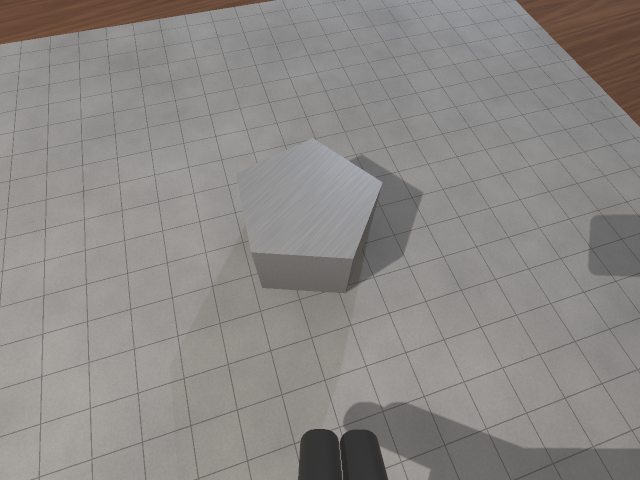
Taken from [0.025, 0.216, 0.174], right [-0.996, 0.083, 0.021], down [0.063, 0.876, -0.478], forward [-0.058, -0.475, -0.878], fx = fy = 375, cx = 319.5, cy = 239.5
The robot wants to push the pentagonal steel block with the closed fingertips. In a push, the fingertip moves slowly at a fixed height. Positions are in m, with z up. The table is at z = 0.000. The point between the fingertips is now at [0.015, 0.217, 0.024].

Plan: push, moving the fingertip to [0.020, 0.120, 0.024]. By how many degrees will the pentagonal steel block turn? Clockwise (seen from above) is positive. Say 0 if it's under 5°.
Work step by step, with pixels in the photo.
The push goes from [339, 442] to [307, 213].
In the photo, it goes mostly up.
The center of mass is at [307, 221]. Projected to the push's height, it's at [307, 216].
The push's line passes through the center of mass.
Pushing up, through the center of mass, slides it with almost no turn.
Answer: 0

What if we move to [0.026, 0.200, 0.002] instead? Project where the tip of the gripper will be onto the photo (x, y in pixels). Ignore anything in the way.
[305, 401]
